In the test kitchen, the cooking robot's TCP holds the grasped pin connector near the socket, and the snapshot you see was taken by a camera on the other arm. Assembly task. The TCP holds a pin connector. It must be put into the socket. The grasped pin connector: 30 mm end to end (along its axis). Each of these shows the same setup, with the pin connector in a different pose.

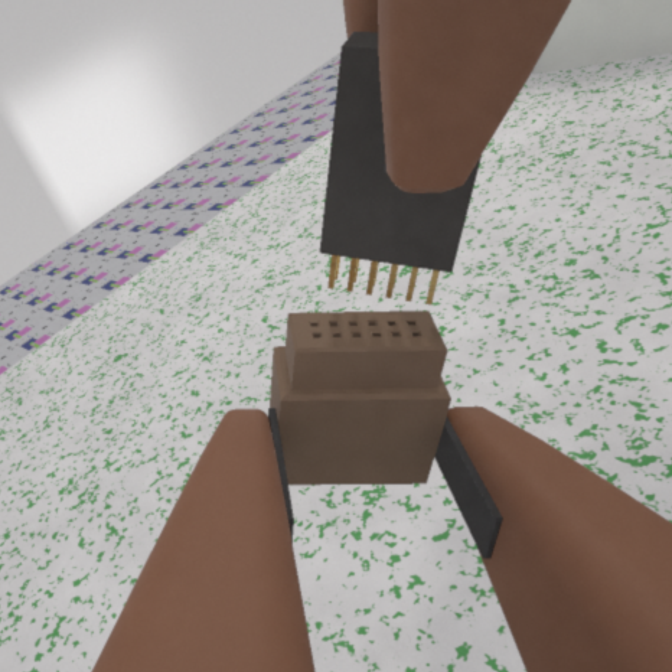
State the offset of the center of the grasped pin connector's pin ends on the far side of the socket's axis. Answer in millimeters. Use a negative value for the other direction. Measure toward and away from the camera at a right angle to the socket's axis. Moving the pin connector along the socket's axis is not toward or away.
5
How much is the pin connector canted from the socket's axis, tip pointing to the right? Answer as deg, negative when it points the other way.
0
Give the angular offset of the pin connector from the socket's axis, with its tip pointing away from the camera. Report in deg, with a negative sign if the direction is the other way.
0
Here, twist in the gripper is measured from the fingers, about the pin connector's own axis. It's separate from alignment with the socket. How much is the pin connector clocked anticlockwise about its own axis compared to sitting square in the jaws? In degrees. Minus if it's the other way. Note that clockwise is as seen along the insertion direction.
-20
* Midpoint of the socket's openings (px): [364, 328]
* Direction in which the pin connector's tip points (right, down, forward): [0.03, 0.77, 0.64]

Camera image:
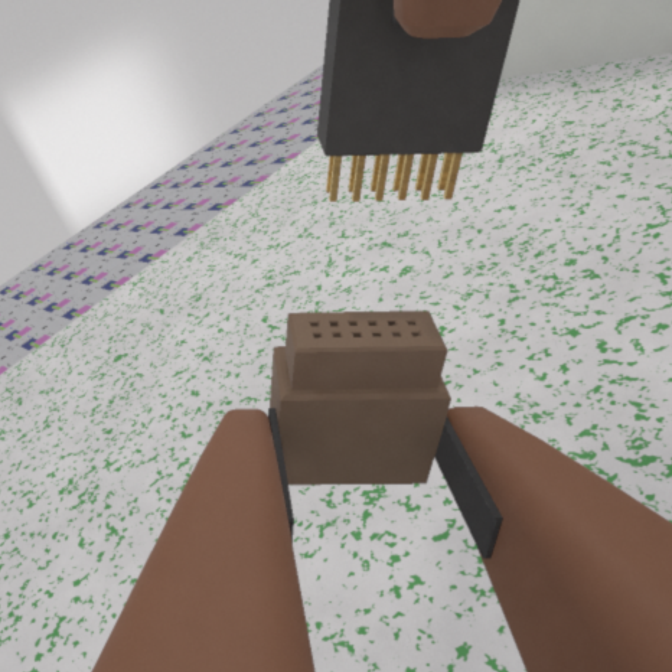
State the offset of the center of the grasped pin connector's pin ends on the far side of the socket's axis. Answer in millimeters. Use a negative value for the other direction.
0
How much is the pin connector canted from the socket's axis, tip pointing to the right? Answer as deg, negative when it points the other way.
0
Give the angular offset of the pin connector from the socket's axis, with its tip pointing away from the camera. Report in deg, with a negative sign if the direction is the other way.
0
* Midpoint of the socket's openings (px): [364, 328]
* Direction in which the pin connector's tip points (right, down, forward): [0.03, 0.77, 0.64]

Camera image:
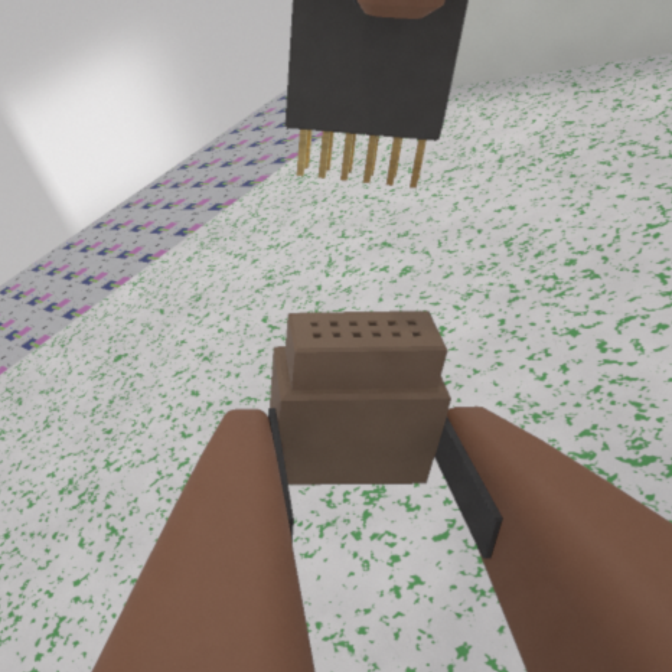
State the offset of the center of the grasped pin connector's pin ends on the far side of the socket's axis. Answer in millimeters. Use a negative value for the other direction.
1
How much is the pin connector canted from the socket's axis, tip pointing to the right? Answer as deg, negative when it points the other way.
0
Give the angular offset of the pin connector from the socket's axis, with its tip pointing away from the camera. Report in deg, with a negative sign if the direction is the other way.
-2
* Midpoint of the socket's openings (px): [364, 328]
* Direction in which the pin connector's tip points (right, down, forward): [0.03, 0.79, 0.62]

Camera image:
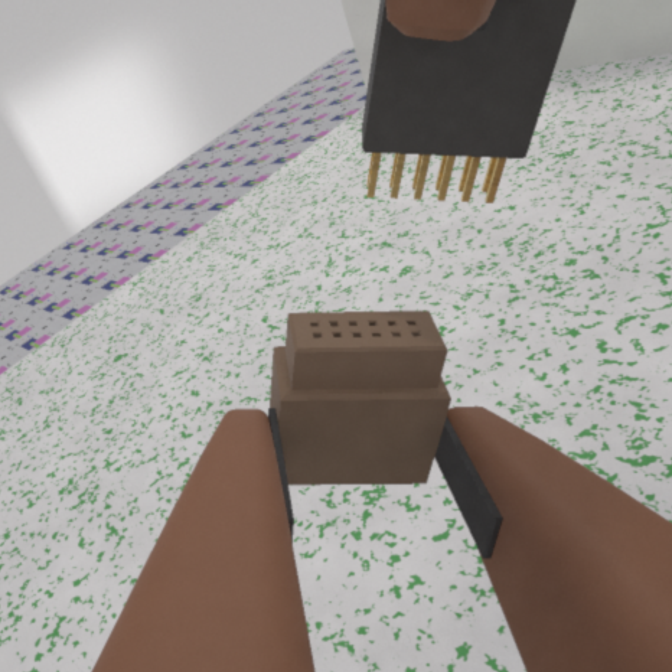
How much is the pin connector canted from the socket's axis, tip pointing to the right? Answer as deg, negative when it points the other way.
-1
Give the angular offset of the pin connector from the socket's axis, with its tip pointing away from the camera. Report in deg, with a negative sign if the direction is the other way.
3
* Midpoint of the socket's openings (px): [364, 328]
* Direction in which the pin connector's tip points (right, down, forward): [0.03, 0.74, 0.68]

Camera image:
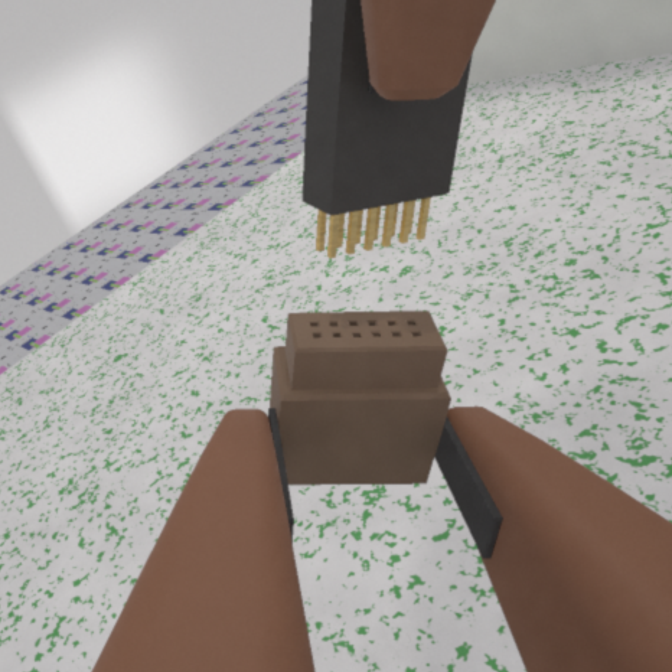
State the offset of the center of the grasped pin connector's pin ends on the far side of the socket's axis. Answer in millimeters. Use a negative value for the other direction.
1
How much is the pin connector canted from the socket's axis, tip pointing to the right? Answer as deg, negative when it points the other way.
3
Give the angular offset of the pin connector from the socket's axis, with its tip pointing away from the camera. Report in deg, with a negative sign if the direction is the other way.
-7
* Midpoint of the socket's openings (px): [364, 328]
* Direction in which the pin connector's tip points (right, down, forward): [0.04, 0.84, 0.53]

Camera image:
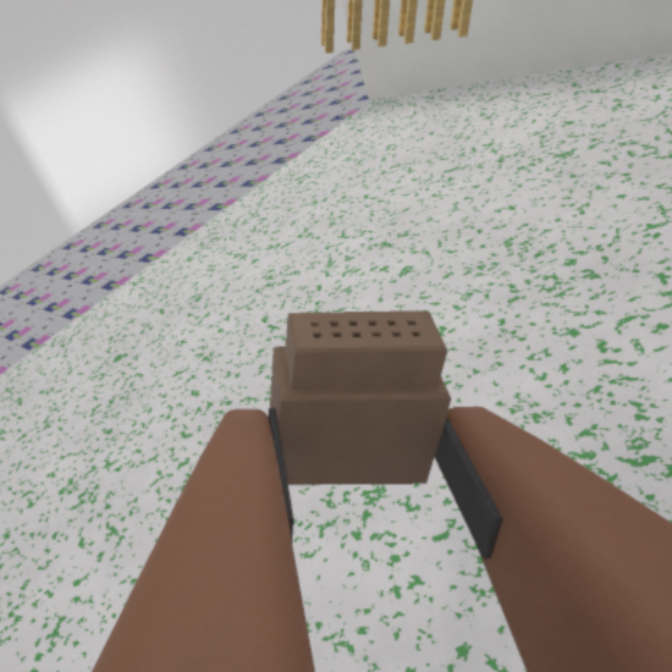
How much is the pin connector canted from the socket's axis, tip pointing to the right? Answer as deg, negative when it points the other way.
4
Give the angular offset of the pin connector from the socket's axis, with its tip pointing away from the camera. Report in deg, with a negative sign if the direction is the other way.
4
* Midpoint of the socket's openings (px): [364, 328]
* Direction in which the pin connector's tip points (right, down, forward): [0.12, 0.73, 0.67]

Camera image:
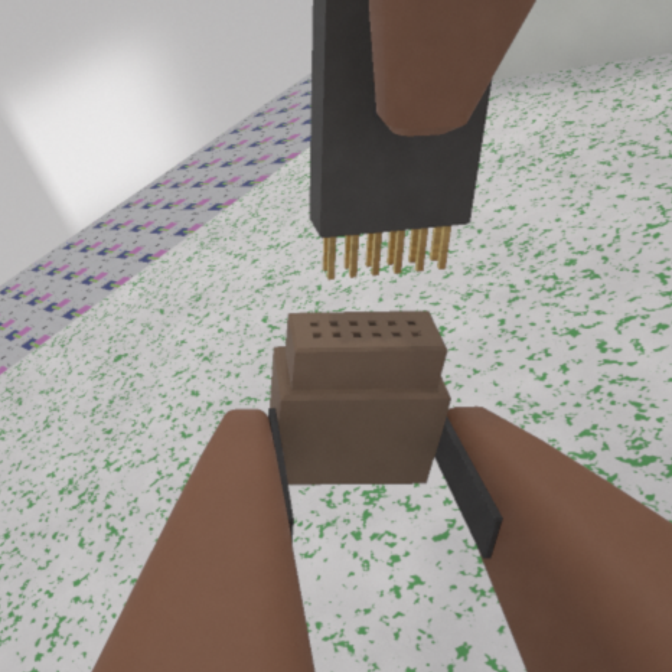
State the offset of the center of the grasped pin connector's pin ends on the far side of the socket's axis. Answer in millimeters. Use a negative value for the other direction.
-3
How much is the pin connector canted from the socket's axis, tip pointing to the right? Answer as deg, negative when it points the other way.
5
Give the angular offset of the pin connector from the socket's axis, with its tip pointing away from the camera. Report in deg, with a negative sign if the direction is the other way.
-5
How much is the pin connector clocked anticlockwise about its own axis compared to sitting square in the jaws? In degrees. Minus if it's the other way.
0
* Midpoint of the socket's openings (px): [364, 328]
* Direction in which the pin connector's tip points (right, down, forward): [0.08, 0.83, 0.55]

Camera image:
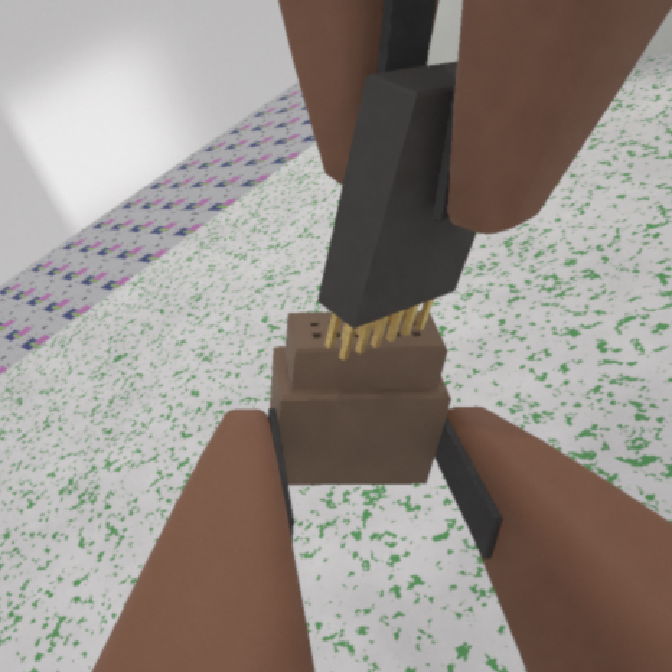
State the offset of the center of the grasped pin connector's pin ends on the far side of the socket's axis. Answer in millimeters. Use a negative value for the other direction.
-5
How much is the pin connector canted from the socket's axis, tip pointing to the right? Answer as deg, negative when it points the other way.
-5
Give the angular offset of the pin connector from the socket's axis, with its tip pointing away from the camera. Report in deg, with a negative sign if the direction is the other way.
0
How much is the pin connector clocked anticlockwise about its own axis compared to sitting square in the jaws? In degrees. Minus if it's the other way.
-5
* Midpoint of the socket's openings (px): [364, 328]
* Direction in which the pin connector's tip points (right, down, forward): [-0.06, 0.75, 0.66]
